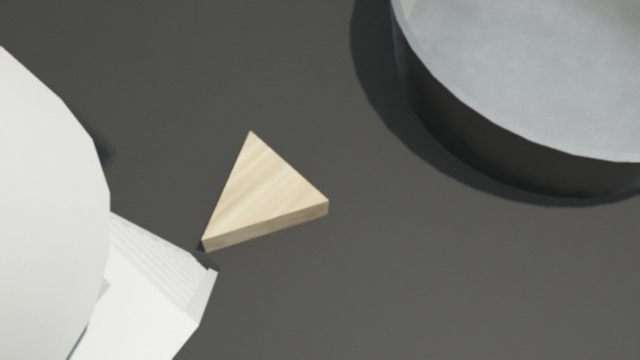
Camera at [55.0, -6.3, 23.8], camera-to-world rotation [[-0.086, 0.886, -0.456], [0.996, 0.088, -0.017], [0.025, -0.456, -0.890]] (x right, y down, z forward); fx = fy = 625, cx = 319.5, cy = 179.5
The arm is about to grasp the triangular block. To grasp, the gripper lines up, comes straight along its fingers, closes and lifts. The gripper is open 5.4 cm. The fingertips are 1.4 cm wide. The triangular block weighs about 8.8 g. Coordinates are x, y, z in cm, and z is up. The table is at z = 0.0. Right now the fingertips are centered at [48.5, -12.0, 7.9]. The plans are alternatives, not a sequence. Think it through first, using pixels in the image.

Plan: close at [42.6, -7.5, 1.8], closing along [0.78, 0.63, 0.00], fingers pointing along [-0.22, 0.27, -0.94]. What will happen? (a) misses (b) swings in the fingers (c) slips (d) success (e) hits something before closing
Open fingertips: [266, 106] and [340, 204]
Their height above the table: 1.8 cm
Way in: clear.
Between the pads: nothing. They close 0.2 cm short of it.
Answer: a

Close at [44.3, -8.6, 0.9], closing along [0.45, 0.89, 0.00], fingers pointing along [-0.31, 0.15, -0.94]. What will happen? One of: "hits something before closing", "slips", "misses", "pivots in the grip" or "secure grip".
Open fingertips: [215, 168] and [327, 233]
Their height above the table: 0.9 cm
Way in: clear.
The fingers overlap it by 0.8 cm from their tips.
Width at the pads: 3.8 cm
Once gripped, the pads press on it about 25° from head-on.
Weight: about 8.8 g
Center of mass: [261, 196]
The pads can hold that.
Answer: secure grip

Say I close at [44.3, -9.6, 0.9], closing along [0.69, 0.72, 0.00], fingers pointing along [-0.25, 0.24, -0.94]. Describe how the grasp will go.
Open fingertips: [205, 151] and [288, 243]
Their height above the table: 0.9 cm
Way in: clear.
The fingers overlap it by 0.8 cm from their tips.
Width at the pads: 3.1 cm
Once gripped, the pads press on it about 25° from head-on.
Weight: about 8.8 g
Center of mass: [261, 196]
The pads can hold that.
Answer: It's held firmly, and lifts cleanly.
